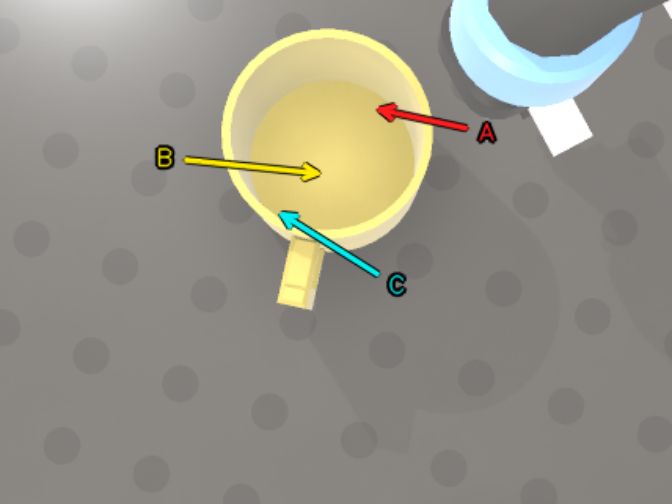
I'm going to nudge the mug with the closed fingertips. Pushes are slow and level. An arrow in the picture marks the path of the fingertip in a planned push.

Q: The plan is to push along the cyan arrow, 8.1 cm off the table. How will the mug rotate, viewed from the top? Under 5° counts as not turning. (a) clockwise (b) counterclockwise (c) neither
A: a
